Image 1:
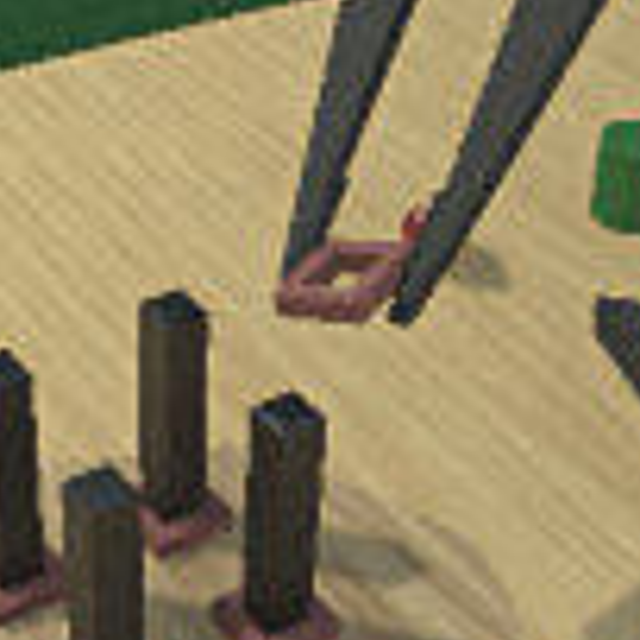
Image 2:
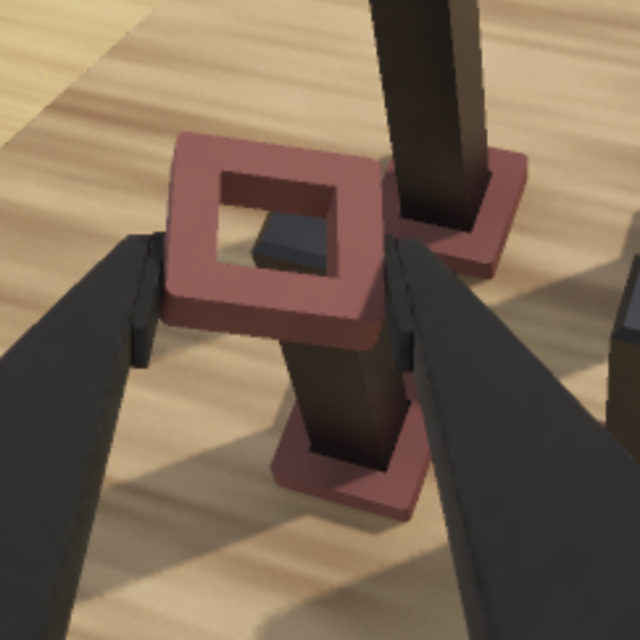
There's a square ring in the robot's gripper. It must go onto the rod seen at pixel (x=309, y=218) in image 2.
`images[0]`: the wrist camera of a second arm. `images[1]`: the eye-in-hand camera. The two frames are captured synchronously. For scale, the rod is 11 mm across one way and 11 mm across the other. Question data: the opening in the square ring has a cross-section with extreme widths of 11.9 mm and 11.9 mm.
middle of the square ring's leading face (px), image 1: [349, 291]
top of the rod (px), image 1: [288, 408]
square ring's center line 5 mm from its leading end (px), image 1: [341, 269]
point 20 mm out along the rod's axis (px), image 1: [294, 322]
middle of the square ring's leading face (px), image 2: [268, 255]
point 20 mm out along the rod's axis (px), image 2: [284, 115]
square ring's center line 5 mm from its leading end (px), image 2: [278, 223]
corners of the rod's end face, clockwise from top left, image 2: [287, 180], [357, 196], [332, 257], [261, 240]
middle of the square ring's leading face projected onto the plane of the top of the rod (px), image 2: [294, 344]
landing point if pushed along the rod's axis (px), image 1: [342, 370]

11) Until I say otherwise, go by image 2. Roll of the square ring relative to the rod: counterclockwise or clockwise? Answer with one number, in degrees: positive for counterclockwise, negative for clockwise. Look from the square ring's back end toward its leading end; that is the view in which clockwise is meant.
20

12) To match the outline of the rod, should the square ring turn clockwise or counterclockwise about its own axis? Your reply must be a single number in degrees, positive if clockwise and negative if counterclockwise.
20

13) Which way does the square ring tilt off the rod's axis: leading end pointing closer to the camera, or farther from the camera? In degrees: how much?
closer, 3 degrees

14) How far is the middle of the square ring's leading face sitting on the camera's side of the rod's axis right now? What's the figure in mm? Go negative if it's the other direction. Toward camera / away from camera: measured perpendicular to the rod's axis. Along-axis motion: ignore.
16

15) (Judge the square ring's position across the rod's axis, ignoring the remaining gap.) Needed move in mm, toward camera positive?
-16 mm

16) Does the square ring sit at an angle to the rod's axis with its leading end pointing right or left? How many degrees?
left, 21 degrees

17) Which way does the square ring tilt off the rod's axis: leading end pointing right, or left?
left

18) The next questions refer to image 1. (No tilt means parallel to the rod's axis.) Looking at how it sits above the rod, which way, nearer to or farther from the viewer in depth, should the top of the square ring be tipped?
Toward the viewer

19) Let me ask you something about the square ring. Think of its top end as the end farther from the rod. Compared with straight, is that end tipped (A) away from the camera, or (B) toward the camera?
A
